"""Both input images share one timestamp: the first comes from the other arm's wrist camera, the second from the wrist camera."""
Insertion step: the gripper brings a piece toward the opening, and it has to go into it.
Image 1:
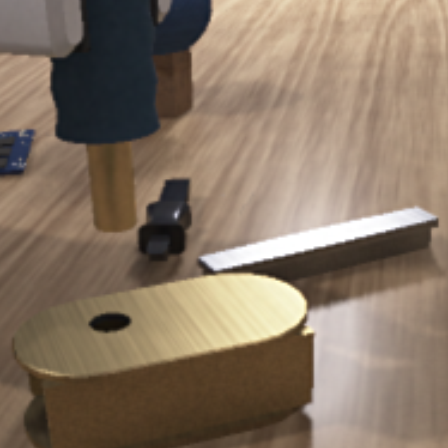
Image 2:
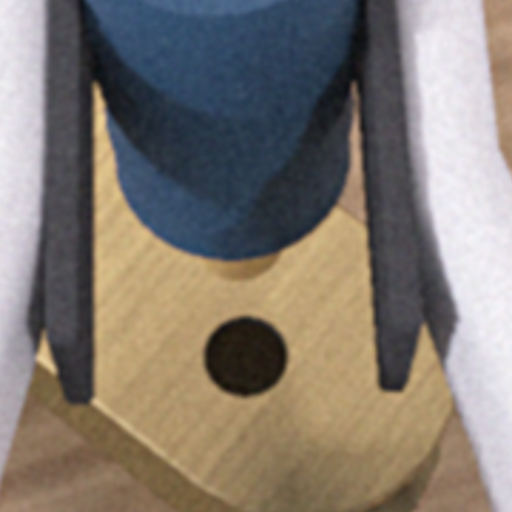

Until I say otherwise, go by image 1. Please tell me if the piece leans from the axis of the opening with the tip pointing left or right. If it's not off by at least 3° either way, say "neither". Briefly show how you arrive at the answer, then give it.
Tip at (115, 225)
30 mm back along its center line: (101, 60)
If it were straight, that would be at (101, 61)
The difference has a component of 0.8 px right
At about 5.85 px/mm, that's 0.8 / 5.85 = 0.1 mm
Its top leans asin(0.1 / 30) = 0° that way
Answer: neither
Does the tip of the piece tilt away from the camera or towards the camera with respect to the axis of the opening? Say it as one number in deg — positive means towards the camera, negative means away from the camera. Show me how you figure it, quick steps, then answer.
Tip at (115, 225)
30 mm back along its center line: (101, 60)
If it were straight, that would be at (101, 61)
The difference has a component of 0.4 px away from the camera
At about 1.22 px/mm, that's 0.4 / 1.22 = 0.3 mm
Its top leans asin(0.3 / 30) = 1° that way, so its tip points towards the camera
Answer: 1
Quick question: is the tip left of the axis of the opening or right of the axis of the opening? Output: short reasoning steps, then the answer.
Tip at (115, 225), opening at (110, 322)
Gap along the axis ≈ 21.3 mm
Pushed straight in, it lands at (125, 325)
Its miss has a component of 14.5 px right
Scale that way ≈ 5.03 px/mm
Offset = 14.5 / 5.03 = 2.9 mm
Answer: right
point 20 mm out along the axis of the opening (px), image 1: (100, 229)
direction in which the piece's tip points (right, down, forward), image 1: [0.07, 0.88, 0.47]
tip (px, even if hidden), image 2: (239, 239)
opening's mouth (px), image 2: (245, 356)
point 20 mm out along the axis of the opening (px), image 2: (243, 281)
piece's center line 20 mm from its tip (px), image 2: (232, 140)
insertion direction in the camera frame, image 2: [-0.01, 0.44, 0.90]
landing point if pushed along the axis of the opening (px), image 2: (242, 323)
